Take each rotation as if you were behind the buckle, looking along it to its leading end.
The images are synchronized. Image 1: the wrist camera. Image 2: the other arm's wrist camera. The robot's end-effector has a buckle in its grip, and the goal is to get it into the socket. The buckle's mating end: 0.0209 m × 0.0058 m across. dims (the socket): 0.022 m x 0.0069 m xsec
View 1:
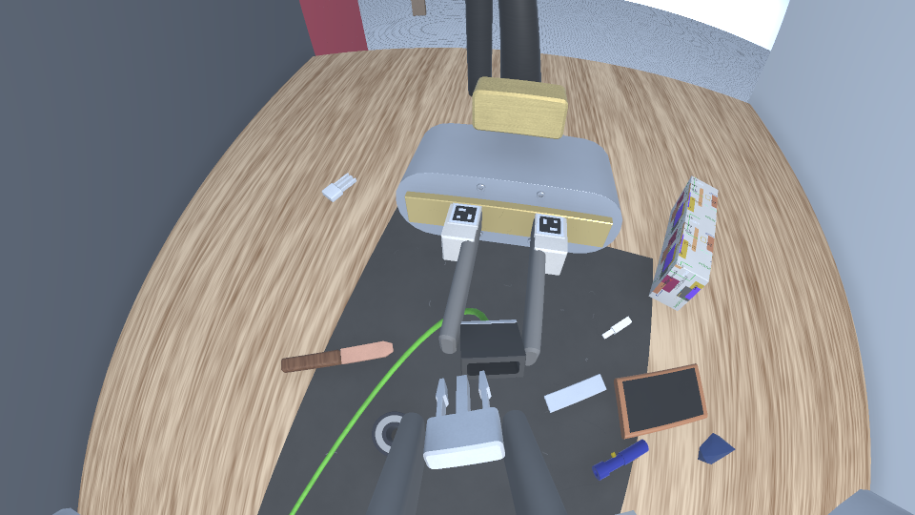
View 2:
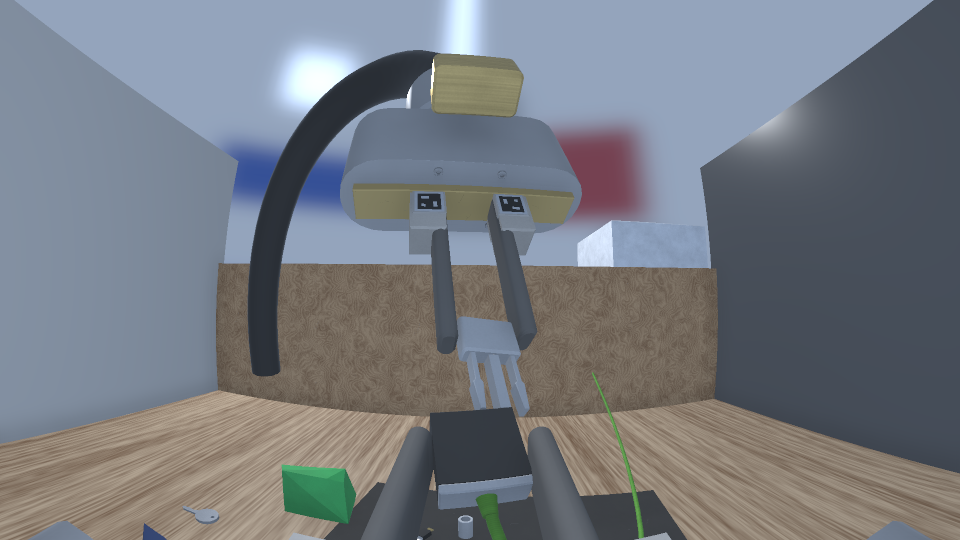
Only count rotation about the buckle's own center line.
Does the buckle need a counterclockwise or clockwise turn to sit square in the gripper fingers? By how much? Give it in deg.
Clockwise, 11.5 degrees
